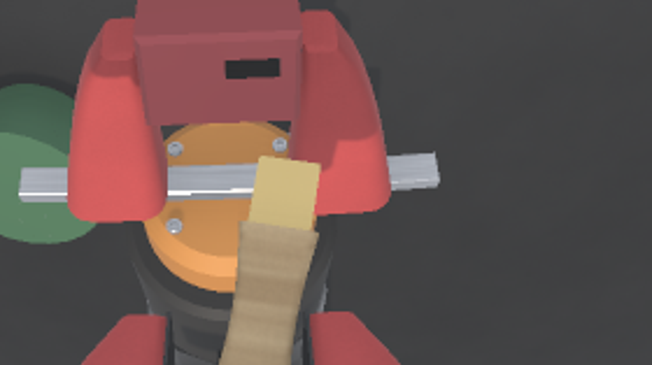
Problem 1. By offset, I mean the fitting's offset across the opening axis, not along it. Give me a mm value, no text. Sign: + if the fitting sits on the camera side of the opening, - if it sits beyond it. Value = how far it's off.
2.8

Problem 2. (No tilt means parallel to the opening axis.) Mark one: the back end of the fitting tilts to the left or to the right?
left

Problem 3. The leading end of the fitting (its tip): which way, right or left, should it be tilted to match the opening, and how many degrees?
Left, 13°

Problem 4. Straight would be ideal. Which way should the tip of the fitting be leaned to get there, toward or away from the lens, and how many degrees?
Away from the lens, 29°

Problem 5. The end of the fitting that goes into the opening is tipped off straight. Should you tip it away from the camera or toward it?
away

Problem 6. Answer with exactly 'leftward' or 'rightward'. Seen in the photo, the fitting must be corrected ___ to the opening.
leftward
